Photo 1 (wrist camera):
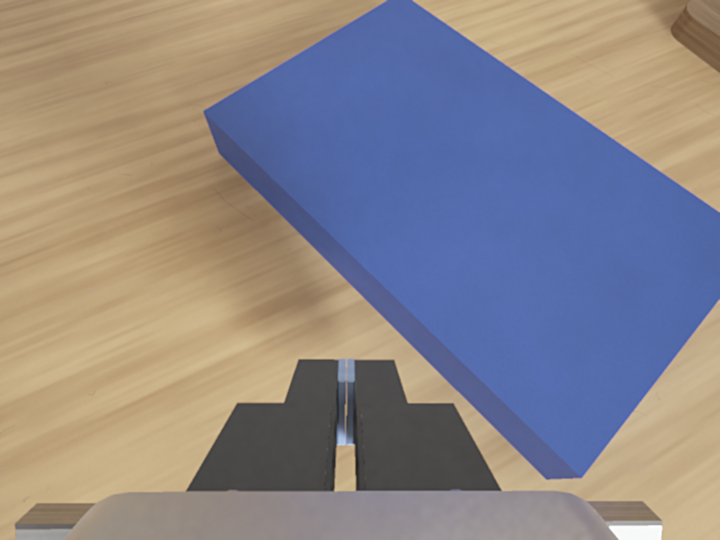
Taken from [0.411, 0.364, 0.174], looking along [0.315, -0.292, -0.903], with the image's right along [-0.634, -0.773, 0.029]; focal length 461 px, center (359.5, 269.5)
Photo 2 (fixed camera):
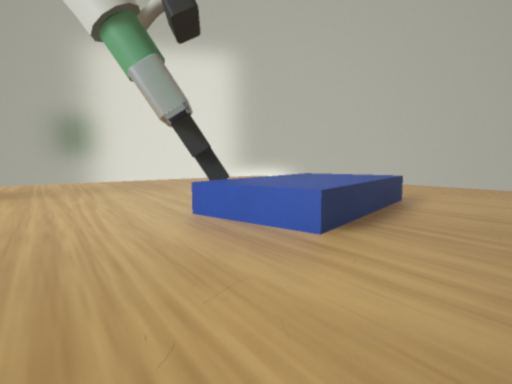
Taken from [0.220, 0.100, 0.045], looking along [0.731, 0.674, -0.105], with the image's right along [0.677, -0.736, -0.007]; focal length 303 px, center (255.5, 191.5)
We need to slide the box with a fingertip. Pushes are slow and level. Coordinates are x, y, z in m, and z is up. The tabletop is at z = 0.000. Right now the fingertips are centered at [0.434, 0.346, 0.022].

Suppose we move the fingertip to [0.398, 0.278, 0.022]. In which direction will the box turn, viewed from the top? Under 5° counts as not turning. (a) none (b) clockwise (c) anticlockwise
c

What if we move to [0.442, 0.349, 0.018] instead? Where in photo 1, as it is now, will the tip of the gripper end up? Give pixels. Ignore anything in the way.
[322, 378]
